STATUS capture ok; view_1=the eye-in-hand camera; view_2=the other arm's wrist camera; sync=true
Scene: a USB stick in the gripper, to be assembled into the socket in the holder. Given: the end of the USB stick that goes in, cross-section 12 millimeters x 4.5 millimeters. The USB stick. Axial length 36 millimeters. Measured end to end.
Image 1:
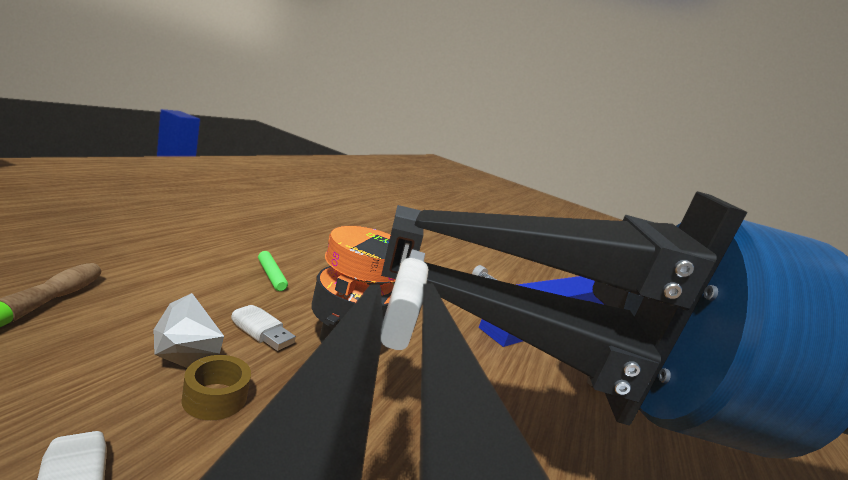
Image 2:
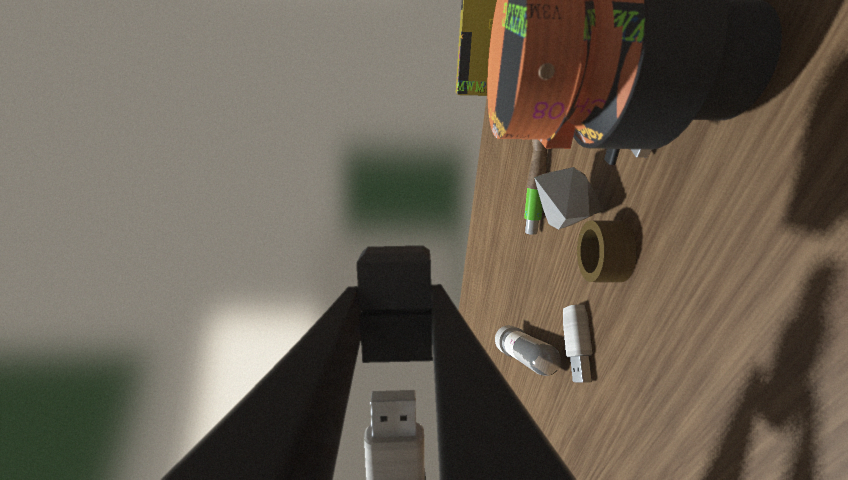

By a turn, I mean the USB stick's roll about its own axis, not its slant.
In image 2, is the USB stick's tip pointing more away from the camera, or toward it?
toward
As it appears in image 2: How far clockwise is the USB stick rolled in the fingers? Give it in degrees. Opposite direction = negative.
-18
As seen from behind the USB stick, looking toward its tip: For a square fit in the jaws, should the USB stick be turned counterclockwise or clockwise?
counterclockwise
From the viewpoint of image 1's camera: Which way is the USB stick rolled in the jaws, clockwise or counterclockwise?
clockwise
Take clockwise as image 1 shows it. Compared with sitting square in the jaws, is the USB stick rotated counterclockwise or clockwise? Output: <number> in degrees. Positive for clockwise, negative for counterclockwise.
18
